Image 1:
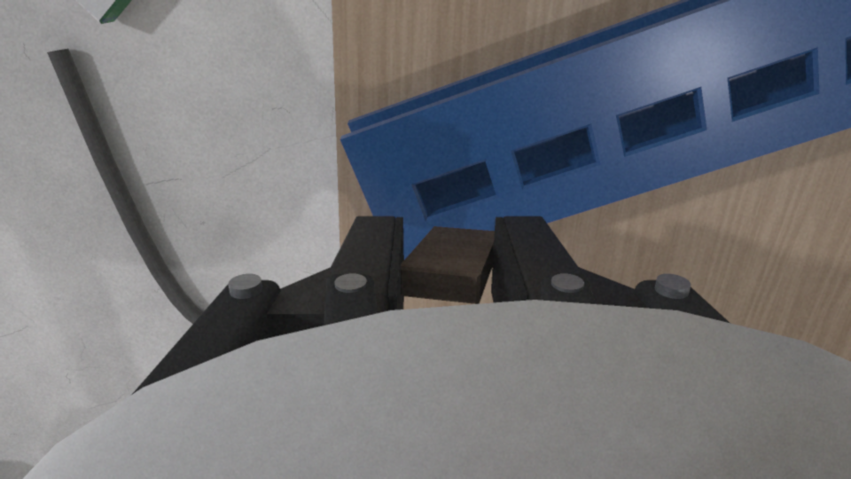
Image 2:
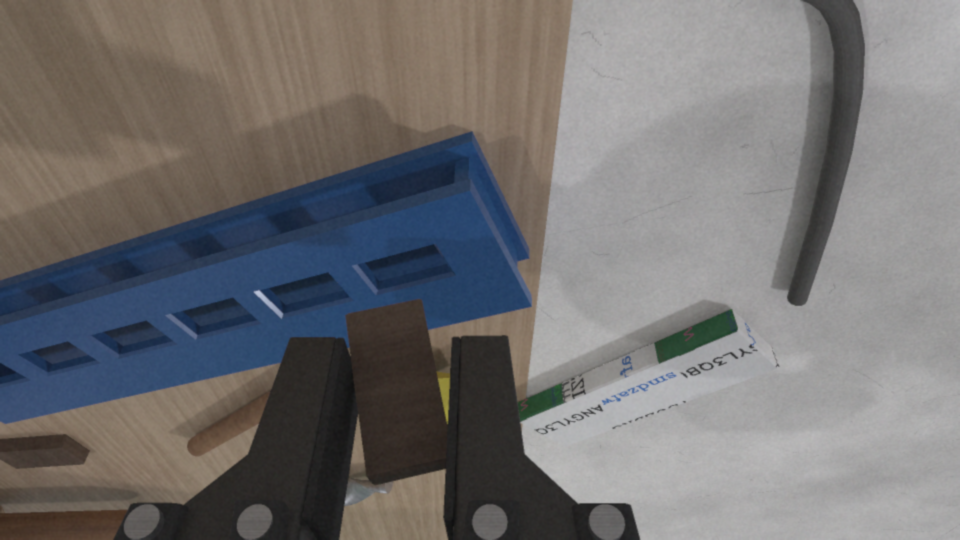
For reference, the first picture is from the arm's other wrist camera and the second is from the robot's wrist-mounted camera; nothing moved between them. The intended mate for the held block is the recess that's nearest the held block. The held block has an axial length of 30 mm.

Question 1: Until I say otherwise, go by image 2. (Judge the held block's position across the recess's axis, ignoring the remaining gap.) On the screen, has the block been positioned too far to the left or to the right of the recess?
It has been positioned too far to the left.

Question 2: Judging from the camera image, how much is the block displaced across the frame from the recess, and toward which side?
3 mm toward the left

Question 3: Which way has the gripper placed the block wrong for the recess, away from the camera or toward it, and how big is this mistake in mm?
Toward the camera, 5 mm.

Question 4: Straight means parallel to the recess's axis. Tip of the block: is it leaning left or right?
Left.

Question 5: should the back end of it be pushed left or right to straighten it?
left

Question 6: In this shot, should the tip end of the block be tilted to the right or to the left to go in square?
It should be tilted to the right.

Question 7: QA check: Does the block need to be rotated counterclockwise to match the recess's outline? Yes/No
Yes

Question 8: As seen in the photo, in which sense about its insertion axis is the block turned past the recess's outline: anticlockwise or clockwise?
clockwise

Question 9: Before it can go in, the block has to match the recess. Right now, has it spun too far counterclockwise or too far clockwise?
clockwise

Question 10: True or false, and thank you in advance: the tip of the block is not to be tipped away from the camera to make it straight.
False

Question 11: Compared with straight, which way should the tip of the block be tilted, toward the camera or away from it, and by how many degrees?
Away from the camera, 8.0°
